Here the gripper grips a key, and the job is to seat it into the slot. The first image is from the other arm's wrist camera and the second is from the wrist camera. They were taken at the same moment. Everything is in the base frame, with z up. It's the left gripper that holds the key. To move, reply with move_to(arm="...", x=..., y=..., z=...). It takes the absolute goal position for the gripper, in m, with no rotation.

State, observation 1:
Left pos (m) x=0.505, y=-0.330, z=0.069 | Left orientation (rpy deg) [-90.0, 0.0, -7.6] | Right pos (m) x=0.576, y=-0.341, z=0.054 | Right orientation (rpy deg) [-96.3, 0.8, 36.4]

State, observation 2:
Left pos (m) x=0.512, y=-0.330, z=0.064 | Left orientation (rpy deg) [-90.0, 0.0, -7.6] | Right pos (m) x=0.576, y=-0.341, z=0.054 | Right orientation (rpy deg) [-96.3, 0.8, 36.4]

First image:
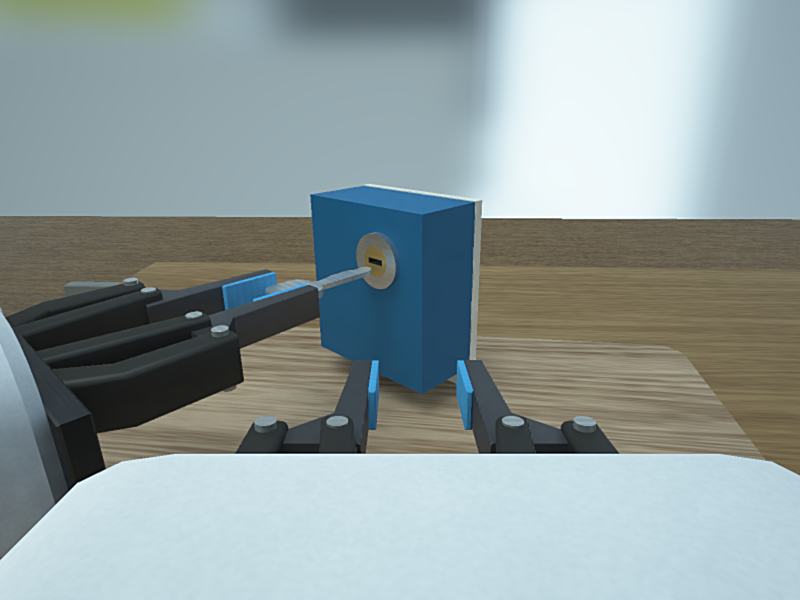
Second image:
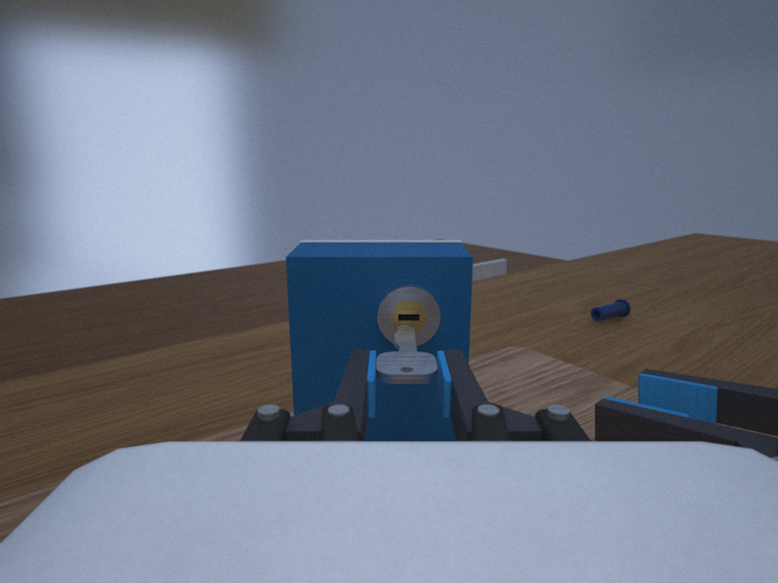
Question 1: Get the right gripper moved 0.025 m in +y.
move_to(arm="right", x=0.576, y=-0.316, z=0.054)
